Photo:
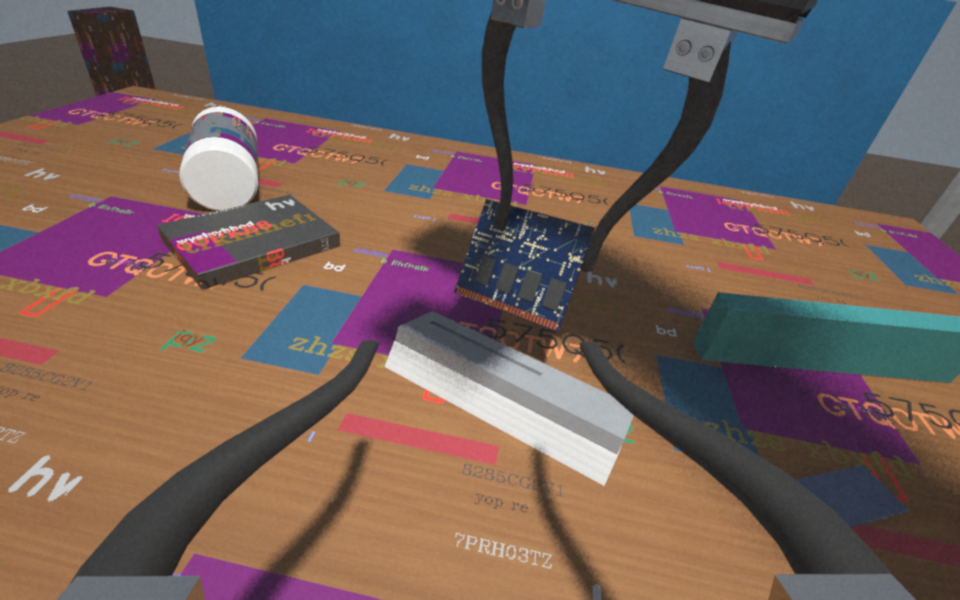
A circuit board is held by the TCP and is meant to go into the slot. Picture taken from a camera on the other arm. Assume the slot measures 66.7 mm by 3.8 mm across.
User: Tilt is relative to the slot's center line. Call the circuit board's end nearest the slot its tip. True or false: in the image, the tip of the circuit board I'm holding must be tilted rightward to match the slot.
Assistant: True

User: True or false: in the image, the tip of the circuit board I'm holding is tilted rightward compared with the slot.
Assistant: False

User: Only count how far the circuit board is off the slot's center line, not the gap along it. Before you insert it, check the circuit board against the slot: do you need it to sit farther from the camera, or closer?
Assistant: Closer

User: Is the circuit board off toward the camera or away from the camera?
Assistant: away from the camera

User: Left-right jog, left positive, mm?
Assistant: 5 mm

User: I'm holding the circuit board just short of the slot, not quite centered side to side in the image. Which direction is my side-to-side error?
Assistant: Rightward.

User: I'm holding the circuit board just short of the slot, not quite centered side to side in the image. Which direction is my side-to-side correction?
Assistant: Leftward.

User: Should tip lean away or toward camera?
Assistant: away

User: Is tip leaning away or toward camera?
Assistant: toward
